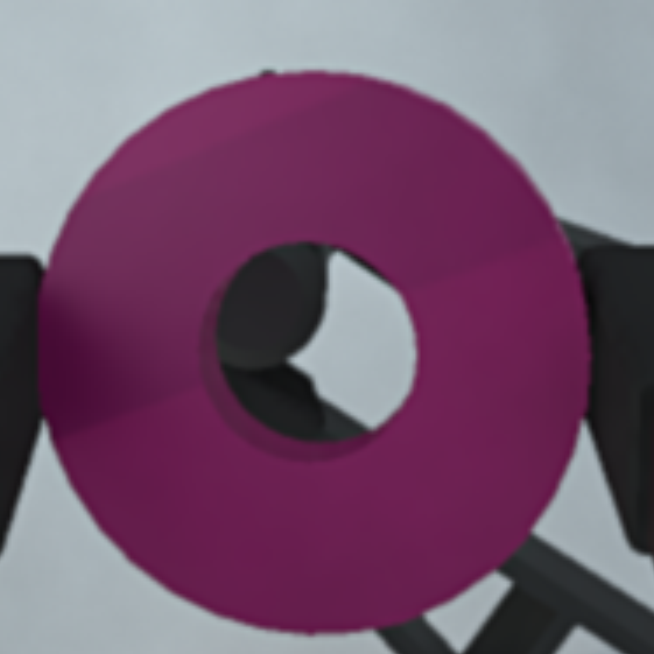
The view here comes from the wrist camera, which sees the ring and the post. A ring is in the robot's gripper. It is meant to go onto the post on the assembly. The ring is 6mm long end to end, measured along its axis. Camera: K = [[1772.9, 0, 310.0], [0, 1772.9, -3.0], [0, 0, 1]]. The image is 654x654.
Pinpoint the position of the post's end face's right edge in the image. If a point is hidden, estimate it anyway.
(302, 299)

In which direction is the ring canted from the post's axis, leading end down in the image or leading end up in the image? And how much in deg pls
down, 3.9°

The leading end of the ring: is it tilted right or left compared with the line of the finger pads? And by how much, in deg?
right, 8.2°

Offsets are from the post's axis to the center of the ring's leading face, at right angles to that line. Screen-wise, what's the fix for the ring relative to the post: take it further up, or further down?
Take it further down on the screen.

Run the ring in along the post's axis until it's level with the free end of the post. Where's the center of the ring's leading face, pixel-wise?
(323, 265)

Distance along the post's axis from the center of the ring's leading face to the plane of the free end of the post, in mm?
Can't tell exactly when looking along the axis: roughly 18 to 33 mm. A side view would help.

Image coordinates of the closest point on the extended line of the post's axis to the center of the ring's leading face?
(230, 379)

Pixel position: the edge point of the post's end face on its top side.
(251, 248)

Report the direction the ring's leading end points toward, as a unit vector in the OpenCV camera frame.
[0.14, 0.03, 0.99]

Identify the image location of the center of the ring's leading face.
(318, 337)

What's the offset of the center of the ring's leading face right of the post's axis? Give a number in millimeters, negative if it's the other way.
5.9

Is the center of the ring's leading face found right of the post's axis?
yes

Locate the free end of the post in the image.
(251, 299)

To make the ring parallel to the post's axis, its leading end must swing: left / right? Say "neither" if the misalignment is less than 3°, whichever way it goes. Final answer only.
left
